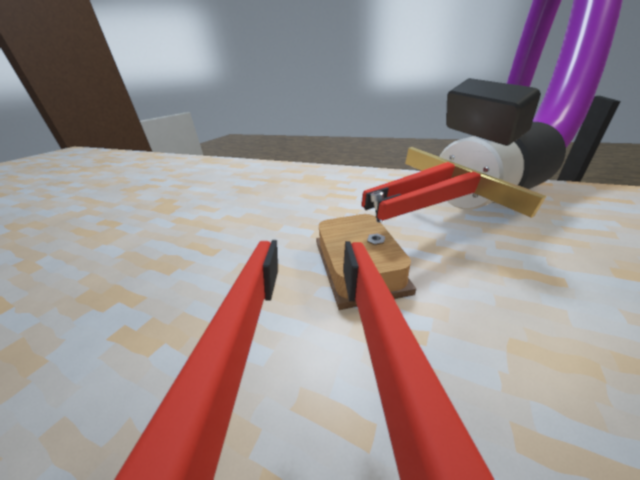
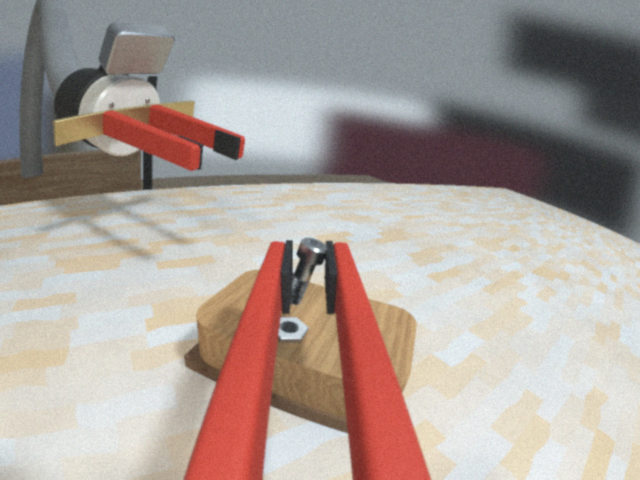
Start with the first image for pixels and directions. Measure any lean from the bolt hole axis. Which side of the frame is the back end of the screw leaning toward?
Left

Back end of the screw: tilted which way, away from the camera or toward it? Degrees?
Away from the camera, 10°

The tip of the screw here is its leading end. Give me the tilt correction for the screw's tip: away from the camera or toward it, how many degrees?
Away from the camera, 10°

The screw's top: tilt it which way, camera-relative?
Toward the camera.

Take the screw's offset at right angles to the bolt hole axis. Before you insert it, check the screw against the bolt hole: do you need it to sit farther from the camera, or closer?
Closer

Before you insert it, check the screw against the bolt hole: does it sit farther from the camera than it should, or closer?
Farther

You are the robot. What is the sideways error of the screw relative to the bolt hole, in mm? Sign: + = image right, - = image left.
+2.2 mm

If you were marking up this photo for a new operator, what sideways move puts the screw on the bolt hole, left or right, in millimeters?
Left, 2.2 mm

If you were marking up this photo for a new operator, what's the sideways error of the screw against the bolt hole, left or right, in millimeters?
Right, 2.2 mm
